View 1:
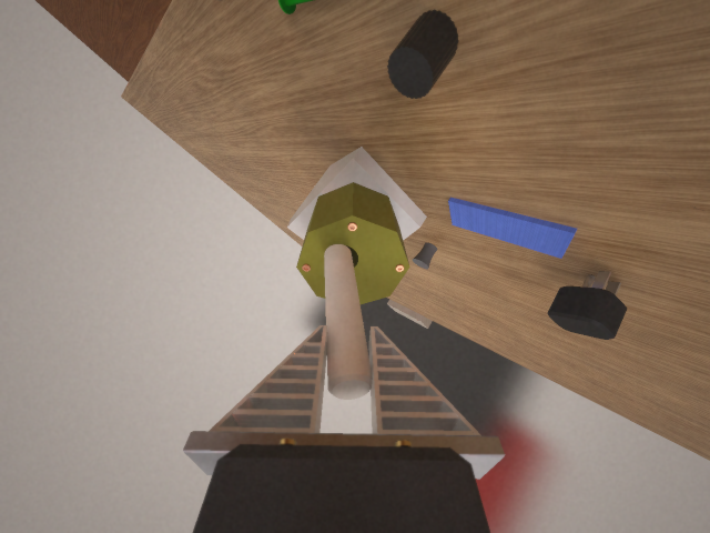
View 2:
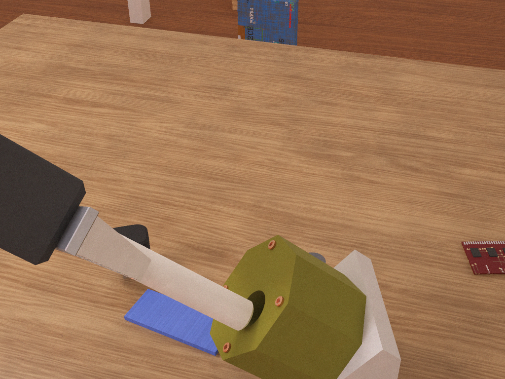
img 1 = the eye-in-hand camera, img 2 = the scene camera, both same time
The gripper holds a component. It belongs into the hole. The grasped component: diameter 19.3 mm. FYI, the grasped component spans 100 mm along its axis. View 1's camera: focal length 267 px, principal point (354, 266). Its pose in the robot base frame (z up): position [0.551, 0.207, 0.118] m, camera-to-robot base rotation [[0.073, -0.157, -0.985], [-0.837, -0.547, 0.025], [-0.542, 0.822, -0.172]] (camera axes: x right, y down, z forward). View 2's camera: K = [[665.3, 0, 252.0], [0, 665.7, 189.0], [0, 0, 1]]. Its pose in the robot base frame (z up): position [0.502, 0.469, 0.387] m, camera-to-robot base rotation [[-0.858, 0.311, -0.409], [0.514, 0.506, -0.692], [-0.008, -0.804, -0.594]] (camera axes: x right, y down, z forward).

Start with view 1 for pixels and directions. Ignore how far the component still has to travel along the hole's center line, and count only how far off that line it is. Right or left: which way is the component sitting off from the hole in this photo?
left
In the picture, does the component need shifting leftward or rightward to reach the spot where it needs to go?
It needs shifting rightward.
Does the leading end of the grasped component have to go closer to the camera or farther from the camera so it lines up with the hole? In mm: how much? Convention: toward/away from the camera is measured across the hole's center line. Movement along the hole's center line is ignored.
farther, 6.3 mm
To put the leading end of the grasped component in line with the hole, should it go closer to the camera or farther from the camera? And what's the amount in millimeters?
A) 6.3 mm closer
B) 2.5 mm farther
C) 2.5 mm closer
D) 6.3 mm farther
D
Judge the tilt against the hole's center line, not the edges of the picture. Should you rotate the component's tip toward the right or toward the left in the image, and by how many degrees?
Toward the right, 6°
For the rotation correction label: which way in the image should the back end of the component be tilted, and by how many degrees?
Left, 6°
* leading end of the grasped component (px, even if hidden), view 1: (337, 254)
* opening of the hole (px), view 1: (342, 258)
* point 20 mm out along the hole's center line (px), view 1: (340, 276)
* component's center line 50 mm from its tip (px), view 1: (342, 304)
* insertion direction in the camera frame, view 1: [0.00, -0.61, 0.79]
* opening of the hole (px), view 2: (252, 308)
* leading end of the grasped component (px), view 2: (246, 316)
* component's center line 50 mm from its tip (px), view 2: (175, 281)
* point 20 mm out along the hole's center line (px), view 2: (226, 294)
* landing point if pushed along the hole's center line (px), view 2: (250, 319)
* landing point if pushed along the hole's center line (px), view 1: (338, 251)
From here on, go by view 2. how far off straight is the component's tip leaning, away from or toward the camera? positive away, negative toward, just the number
-6°
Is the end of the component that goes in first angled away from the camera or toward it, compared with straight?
toward
